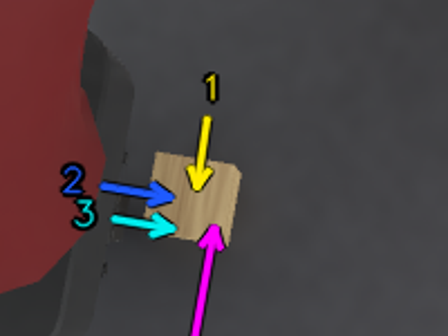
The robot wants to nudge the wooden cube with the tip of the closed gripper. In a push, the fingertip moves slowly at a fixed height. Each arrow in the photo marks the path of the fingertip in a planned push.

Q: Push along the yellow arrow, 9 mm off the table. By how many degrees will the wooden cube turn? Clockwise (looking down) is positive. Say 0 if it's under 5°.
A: 0
